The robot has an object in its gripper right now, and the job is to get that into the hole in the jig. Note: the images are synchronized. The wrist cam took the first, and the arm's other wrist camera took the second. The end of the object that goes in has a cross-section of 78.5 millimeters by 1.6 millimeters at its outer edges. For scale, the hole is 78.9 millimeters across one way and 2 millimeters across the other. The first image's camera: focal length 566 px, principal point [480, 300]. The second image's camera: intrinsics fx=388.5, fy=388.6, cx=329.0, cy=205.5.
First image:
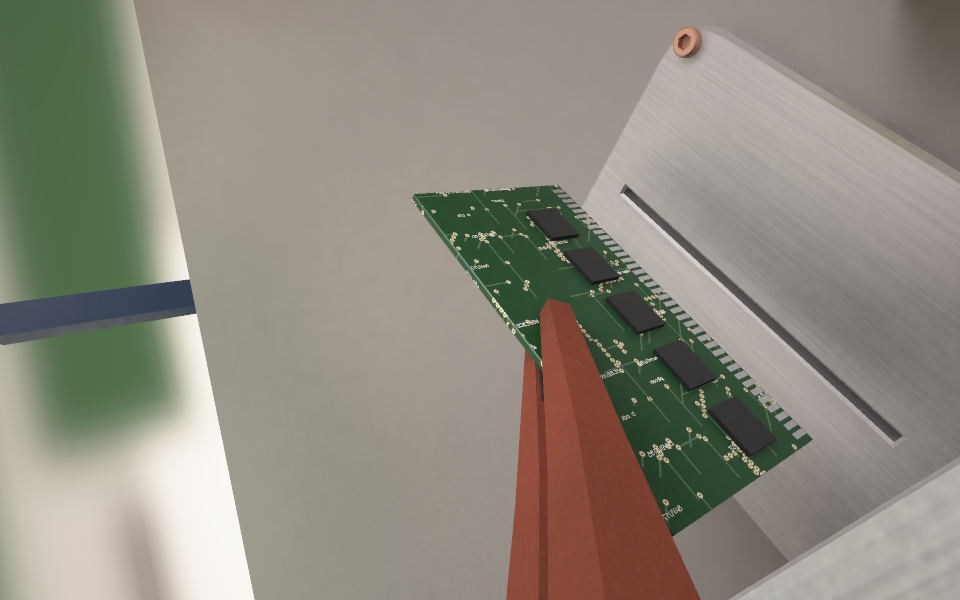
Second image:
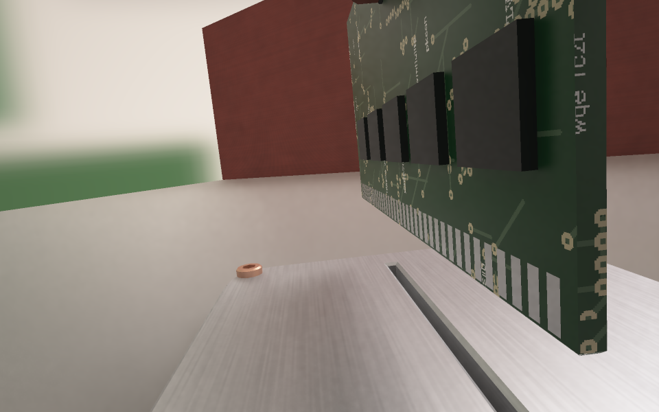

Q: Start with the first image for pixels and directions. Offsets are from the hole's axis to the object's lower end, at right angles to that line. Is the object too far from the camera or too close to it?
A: Too far from the camera, by 7.4 mm.
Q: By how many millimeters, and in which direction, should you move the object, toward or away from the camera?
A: 7.4 mm toward the camera
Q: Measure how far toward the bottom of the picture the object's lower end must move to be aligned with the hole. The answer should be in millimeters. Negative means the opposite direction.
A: 4.8
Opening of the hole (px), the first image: [738, 295]
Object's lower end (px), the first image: [663, 293]
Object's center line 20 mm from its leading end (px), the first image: [602, 310]
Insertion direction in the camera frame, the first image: [0.79, -0.16, 0.59]
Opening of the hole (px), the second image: [454, 340]
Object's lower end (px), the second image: [405, 225]
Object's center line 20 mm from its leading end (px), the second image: [395, 92]
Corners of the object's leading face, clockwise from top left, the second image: [363, 199], [369, 198], [584, 339], [557, 342]
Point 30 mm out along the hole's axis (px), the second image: [441, 122]
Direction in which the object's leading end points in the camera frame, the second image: [0.10, 0.99, 0.14]
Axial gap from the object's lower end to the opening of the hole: 15.4 mm
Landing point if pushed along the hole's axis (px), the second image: [412, 320]
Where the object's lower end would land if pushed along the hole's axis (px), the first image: [703, 283]
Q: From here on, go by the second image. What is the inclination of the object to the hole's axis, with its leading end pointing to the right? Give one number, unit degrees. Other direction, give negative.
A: 0.0
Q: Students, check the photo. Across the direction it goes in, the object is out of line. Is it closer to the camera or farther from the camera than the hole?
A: Farther
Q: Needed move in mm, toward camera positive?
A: 6.5 mm
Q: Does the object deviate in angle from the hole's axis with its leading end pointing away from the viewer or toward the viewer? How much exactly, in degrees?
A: 0.0°
